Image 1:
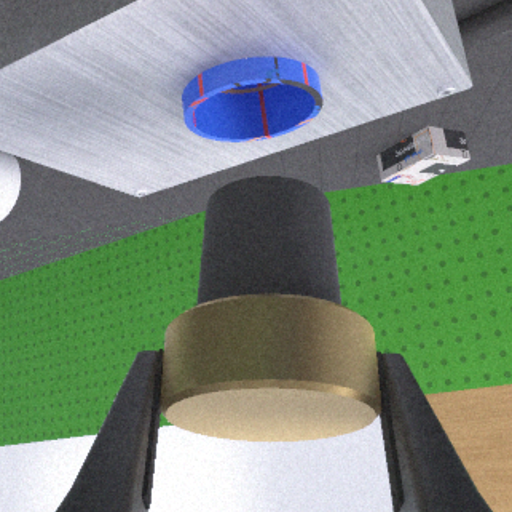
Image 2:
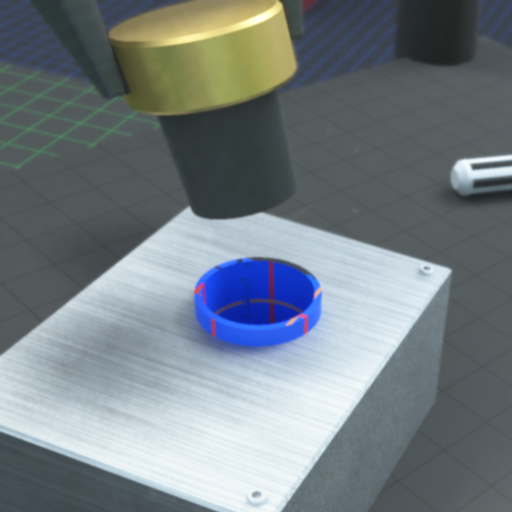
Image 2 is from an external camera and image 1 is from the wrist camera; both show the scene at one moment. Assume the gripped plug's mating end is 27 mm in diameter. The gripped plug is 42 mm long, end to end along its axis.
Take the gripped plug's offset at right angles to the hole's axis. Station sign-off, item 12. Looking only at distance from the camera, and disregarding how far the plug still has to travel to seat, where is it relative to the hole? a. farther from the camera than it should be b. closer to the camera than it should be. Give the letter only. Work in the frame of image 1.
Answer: b

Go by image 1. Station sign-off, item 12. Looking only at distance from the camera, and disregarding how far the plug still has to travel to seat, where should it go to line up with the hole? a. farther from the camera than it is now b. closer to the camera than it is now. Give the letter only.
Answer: a

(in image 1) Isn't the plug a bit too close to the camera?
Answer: Yes

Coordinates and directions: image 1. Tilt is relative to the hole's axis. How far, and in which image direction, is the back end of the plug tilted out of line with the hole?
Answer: 6° to the left

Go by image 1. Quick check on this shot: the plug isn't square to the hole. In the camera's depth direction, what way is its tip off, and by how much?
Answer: Away from the camera, 15°

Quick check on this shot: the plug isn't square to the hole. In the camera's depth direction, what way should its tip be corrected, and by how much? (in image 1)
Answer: Toward the camera, 15°

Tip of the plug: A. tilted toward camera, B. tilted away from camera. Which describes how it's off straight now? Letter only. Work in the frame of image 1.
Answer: B
